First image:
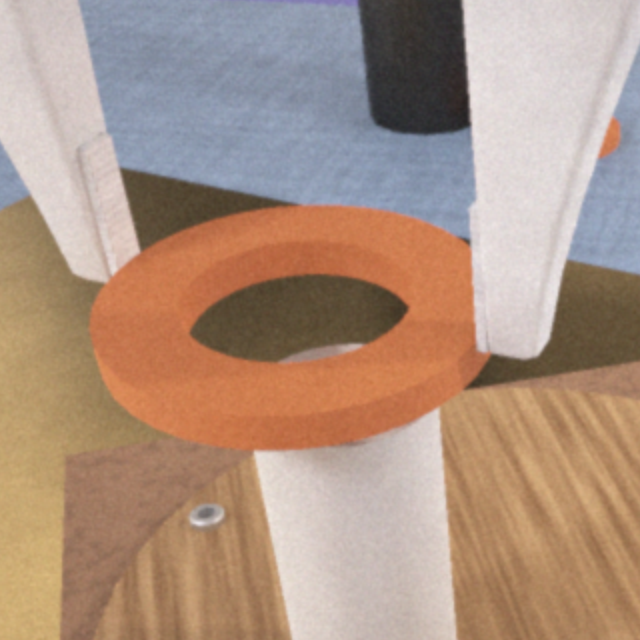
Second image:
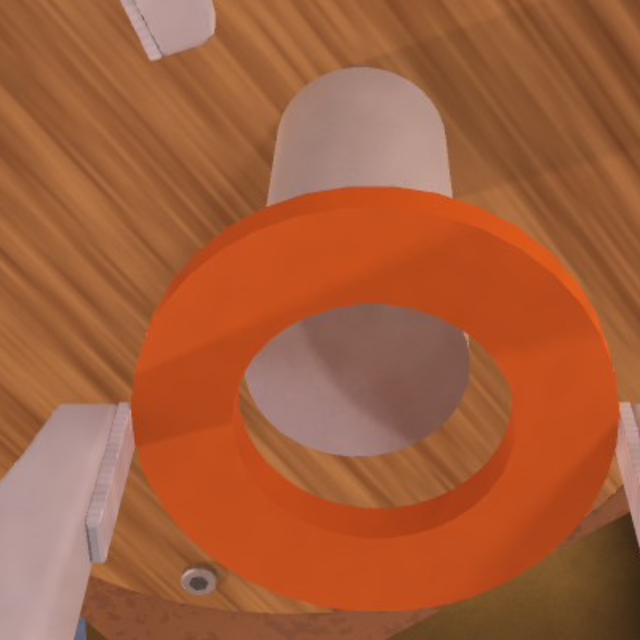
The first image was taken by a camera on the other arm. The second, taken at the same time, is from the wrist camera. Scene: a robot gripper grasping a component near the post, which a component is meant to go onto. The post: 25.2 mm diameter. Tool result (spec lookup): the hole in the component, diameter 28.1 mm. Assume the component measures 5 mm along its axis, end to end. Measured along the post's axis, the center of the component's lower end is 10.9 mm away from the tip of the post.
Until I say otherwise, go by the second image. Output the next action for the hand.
Swing the component's tail end 3 deg to the far side, pivoting on its leading end. Move the component 2.0 mm left and 3.8 mm to the far side. Then slide it straight on.
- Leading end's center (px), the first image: (303, 331)
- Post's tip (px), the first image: (341, 392)
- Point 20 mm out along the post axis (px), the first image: (322, 254)
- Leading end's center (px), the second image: (375, 399)
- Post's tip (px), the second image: (356, 367)
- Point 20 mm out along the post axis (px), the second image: (354, 485)
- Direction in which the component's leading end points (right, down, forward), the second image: [0.03, -0.46, 0.89]
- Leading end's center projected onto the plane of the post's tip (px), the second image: (375, 339)
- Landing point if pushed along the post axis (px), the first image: (314, 404)

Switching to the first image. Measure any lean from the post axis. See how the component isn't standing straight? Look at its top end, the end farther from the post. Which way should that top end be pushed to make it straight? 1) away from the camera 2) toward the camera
1

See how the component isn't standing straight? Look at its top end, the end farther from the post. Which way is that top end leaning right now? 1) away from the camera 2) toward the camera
2
